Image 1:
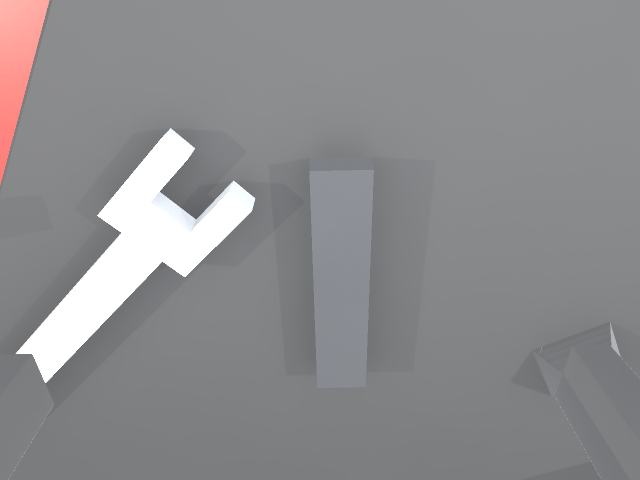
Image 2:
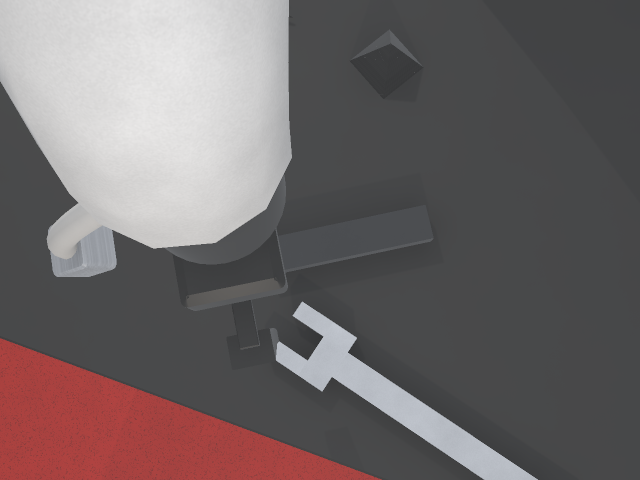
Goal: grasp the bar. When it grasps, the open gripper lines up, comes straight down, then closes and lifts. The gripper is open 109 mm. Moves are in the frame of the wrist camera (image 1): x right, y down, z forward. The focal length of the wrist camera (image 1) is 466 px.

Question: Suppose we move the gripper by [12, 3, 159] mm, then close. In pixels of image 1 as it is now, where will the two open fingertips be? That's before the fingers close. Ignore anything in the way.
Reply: [235, 299] and [433, 296]

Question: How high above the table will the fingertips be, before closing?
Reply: 8 mm

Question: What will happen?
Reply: It's held firmly, and lifts cleanly.

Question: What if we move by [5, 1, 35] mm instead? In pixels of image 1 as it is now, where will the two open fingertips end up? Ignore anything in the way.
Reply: [134, 346] and [516, 340]
